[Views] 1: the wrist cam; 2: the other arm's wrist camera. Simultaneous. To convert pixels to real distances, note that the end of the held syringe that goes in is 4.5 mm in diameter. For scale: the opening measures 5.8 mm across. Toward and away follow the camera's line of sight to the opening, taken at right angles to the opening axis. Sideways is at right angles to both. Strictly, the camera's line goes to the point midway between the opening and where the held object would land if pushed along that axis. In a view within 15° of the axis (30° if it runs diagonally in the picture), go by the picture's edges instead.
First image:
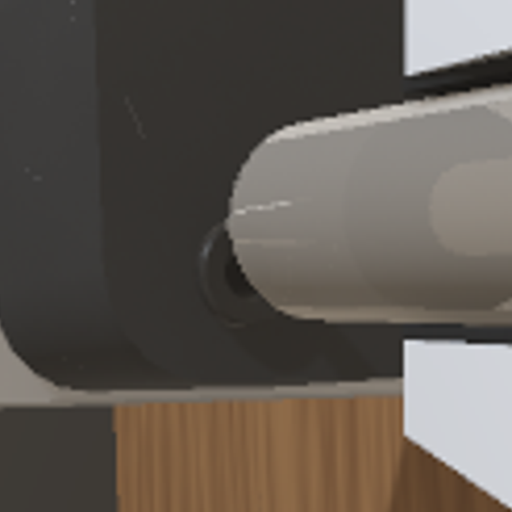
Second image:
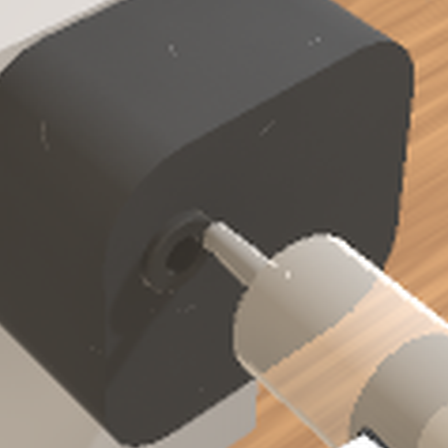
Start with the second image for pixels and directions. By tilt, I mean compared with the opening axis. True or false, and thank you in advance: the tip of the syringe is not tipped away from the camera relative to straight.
False

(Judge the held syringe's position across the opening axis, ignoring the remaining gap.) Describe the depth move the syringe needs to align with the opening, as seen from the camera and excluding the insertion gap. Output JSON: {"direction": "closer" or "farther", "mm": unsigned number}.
{"direction": "closer", "mm": 2.1}

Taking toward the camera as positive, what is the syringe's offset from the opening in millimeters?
-2.1 mm
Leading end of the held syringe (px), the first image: [242, 226]
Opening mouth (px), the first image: [248, 272]
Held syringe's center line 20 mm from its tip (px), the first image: [336, 219]
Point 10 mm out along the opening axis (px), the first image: [301, 263]
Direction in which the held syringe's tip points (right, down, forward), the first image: [-0.40, -0.02, 0.92]
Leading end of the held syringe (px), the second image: [214, 235]
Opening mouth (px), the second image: [183, 255]
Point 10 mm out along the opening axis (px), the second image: [236, 301]
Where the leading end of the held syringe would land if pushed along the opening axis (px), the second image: [212, 233]
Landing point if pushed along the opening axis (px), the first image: [240, 227]
